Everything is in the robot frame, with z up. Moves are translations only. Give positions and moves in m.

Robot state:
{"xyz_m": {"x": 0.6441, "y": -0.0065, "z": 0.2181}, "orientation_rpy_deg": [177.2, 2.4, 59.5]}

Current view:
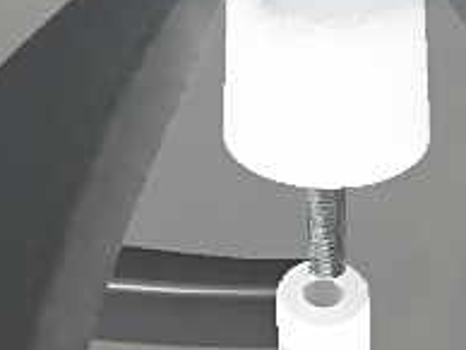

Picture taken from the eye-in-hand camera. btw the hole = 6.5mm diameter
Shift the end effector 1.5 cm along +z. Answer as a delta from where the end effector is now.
{"x": 0.0000, "y": 0.0000, "z": 0.0150}
